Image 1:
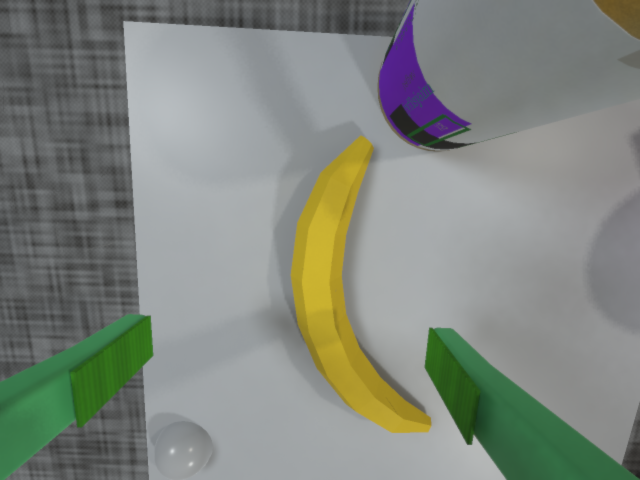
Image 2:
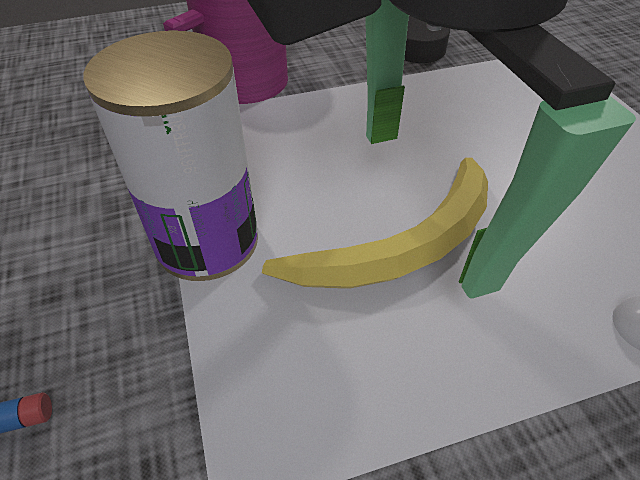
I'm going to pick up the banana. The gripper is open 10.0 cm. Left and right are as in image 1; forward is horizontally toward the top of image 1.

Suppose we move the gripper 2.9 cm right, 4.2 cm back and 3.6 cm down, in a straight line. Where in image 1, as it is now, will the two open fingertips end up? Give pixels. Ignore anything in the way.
(257, 377) and (454, 386)

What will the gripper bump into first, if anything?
Nothing

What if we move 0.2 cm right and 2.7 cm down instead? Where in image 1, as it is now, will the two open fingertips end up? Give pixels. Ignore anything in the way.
(189, 306) and (409, 315)

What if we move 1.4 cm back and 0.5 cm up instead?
(148, 380) and (428, 392)

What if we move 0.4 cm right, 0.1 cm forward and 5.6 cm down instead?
(216, 282) and (398, 290)

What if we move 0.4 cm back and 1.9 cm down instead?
(178, 321) and (410, 332)
